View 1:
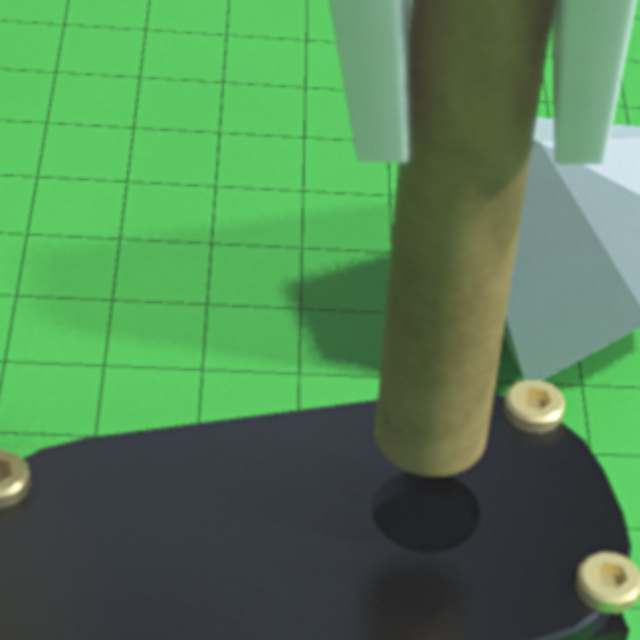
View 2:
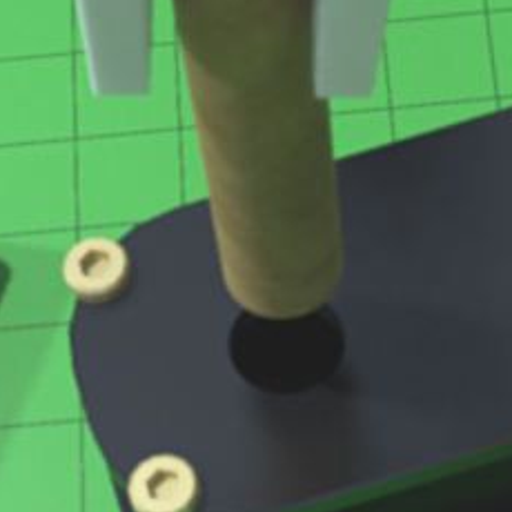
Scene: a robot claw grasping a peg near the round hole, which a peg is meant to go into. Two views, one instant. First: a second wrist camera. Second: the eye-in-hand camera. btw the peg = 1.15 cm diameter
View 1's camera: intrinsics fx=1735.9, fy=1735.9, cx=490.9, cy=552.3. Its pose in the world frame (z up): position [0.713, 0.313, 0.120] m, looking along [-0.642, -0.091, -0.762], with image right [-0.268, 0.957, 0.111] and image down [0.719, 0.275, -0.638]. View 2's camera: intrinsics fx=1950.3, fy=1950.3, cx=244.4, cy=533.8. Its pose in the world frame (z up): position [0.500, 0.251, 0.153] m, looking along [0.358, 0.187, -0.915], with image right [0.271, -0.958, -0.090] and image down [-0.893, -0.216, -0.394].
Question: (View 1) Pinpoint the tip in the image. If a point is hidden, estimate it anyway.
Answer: (429, 443)

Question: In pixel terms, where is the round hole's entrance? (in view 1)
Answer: (426, 510)

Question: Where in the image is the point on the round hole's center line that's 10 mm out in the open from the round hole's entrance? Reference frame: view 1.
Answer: (434, 447)

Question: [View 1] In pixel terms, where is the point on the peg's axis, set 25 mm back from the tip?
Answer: (452, 258)

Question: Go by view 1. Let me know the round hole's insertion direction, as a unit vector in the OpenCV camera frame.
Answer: [-0.11, 0.64, 0.76]

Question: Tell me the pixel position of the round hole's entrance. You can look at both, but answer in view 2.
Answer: (286, 342)

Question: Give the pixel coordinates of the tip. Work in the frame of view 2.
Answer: (284, 273)

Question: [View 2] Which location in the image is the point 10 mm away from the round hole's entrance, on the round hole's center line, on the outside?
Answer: (279, 292)

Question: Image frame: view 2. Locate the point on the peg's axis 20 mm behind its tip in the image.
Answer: (268, 154)

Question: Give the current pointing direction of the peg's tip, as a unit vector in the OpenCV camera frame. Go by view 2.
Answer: [0.09, 0.39, 0.91]

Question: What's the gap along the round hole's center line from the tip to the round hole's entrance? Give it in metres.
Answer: 0.0117 m

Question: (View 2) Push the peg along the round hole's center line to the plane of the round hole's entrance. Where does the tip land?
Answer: (292, 332)

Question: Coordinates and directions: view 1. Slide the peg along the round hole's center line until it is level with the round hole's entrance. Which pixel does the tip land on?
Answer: (420, 517)

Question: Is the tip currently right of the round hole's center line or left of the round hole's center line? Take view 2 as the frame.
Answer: right

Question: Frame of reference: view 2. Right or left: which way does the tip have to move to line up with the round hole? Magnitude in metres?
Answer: 0.0007 m left

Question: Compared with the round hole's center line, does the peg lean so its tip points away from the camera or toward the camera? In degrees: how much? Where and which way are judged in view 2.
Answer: 0°

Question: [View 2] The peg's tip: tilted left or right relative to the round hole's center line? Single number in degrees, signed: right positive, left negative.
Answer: 0

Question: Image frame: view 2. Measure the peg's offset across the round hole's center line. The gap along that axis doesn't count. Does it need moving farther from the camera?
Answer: No.
